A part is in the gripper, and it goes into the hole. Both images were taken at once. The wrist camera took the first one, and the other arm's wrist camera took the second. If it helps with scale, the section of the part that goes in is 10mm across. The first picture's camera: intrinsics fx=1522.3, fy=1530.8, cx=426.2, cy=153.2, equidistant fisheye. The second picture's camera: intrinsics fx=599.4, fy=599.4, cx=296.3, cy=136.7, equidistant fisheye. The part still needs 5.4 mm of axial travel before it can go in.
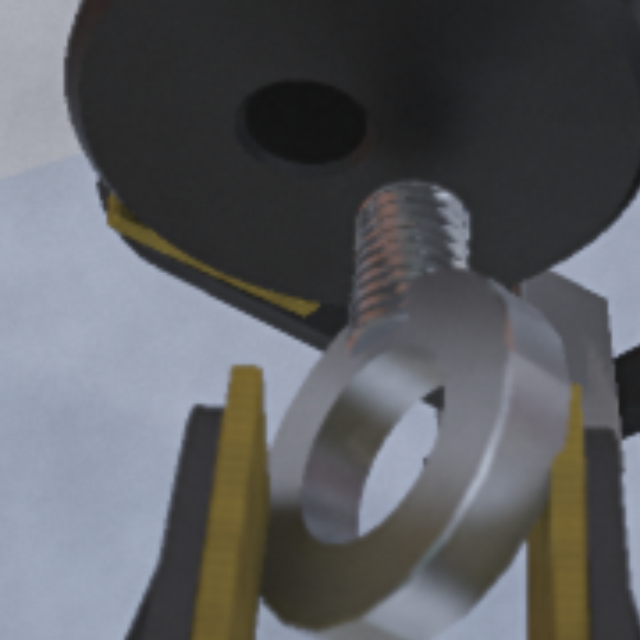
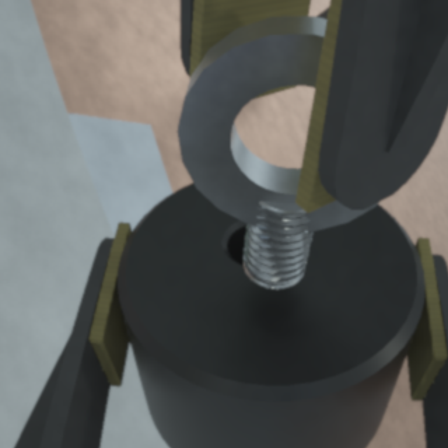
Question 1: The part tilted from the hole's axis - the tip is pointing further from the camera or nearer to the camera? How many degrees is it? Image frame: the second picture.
Nearer, 3°
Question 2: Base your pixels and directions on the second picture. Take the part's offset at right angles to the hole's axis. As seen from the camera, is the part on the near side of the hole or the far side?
near
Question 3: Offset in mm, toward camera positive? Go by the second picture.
10.8 mm
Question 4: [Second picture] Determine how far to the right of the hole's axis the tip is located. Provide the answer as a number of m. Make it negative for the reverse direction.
0.0029
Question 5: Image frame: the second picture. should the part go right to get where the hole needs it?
no
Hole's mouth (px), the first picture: (304, 130)
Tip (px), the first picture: (413, 217)
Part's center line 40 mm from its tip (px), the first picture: (390, 616)
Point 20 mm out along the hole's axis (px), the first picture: (278, 313)
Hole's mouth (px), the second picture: (257, 241)
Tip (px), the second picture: (273, 268)
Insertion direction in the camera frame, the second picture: [-0.06, 0.81, 0.59]
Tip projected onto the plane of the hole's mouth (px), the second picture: (272, 289)
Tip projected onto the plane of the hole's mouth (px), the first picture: (417, 172)
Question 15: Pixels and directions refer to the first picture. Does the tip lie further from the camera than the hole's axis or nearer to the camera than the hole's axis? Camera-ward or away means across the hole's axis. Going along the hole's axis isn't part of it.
Further
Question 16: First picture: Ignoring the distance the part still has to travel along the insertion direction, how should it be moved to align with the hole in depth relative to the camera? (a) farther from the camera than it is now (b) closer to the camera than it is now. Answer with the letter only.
b
